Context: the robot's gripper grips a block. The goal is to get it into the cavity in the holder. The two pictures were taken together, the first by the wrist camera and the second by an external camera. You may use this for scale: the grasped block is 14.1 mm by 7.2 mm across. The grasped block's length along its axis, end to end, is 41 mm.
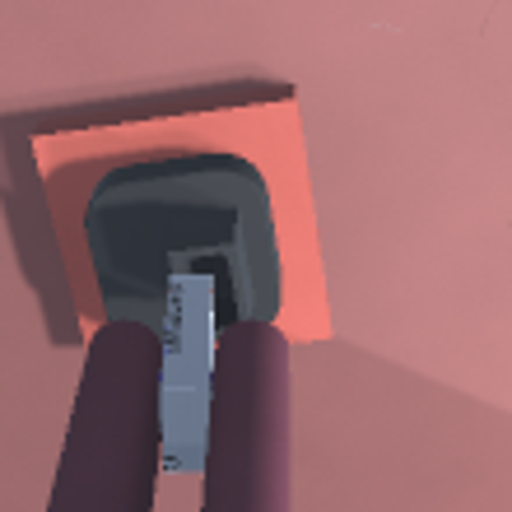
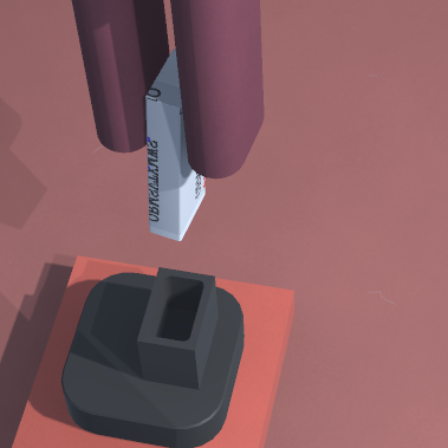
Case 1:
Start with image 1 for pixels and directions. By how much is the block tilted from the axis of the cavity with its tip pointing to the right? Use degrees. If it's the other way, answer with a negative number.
-2
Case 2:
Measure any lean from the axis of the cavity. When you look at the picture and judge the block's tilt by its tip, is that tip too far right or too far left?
The tip is too far left.
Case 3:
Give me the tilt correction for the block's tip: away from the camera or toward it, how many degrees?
Toward the camera, 3°
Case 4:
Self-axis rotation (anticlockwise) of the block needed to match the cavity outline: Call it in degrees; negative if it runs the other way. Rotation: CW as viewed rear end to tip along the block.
9
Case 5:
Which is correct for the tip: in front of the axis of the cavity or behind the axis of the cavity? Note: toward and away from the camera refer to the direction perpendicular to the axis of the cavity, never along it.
In front
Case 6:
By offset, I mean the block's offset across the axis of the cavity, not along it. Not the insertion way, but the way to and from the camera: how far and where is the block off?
8.5 mm too close to the camera
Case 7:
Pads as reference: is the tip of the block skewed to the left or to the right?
Left
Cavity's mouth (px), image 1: [210, 293]
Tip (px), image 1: [192, 310]
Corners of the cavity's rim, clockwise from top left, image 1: [178, 259], [226, 253], [240, 326], [194, 332]
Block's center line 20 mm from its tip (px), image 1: [189, 364]
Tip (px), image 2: [177, 212]
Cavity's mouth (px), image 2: [176, 308]
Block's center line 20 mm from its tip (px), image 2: [177, 150]
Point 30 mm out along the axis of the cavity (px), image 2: [166, 227]
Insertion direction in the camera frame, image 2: [0.05, 0.60, 0.80]
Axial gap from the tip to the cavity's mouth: 23.3 mm
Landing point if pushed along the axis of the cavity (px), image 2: [184, 274]
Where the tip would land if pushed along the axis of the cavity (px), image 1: [200, 252]
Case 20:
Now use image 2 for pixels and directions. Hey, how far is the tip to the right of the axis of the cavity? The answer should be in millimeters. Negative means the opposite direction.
2.6
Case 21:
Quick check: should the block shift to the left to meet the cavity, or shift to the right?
It should shift to the left.
